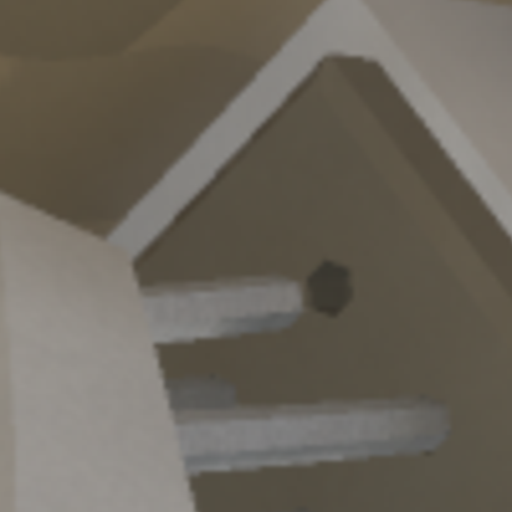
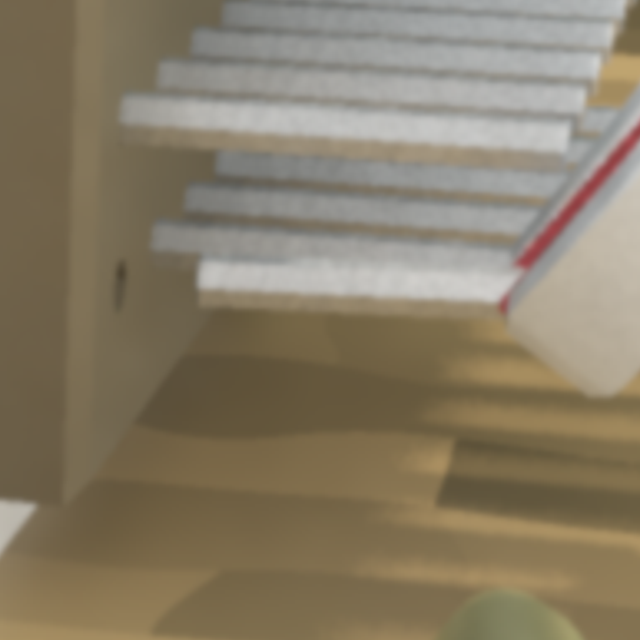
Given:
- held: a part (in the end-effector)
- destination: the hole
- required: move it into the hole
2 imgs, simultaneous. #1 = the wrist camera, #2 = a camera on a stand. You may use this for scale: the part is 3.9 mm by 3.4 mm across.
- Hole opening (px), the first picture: [330, 288]
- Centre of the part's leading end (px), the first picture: [284, 301]
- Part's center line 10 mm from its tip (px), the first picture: [189, 311]
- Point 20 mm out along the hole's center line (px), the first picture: [155, 287]
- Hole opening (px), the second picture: [120, 285]
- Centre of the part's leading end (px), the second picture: [197, 279]
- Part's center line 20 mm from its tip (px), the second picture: [470, 292]
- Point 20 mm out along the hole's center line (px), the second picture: [387, 306]
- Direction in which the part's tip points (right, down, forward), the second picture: [-0.98, -0.07, 0.18]
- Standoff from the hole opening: 5.8 mm
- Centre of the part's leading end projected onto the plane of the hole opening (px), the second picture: [121, 273]
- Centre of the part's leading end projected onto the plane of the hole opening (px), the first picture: [332, 300]
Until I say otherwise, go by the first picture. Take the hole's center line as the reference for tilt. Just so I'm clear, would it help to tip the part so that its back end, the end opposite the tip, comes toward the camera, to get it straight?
Yes
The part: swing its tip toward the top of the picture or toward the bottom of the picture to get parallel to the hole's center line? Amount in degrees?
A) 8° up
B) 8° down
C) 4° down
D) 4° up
C
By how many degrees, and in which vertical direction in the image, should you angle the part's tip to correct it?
4° down
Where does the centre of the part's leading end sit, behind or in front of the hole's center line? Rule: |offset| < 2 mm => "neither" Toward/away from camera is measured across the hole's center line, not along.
neither
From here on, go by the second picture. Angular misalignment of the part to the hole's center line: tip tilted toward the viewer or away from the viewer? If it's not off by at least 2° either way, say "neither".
Toward
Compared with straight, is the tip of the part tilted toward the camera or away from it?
The tip is tilted 5° toward the camera.
